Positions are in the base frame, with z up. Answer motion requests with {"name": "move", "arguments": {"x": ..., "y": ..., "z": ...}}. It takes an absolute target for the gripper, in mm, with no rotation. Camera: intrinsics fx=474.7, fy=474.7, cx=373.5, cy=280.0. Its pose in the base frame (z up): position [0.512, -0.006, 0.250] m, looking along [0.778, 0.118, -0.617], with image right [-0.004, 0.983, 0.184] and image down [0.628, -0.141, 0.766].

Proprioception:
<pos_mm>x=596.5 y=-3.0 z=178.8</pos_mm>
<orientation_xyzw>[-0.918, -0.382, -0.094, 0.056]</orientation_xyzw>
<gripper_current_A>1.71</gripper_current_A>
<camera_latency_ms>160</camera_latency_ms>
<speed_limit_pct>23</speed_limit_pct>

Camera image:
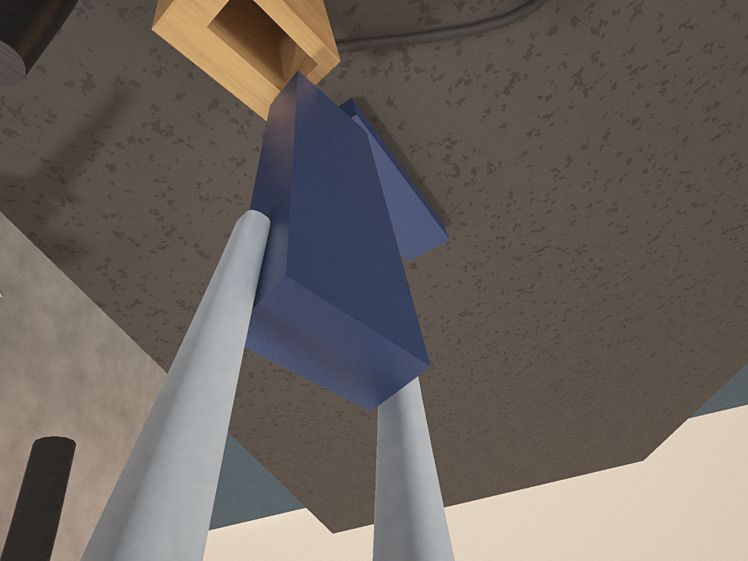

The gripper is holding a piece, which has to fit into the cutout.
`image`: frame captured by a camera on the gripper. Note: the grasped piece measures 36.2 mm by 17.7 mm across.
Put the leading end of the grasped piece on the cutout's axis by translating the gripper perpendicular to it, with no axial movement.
{"name": "move", "arguments": {"x": 569.0, "y": -19.9, "z": 178.8}}
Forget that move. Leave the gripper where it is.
{"name": "move", "arguments": {"x": 596.5, "y": -3.0, "z": 178.8}}
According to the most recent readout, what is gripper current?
1.71 A
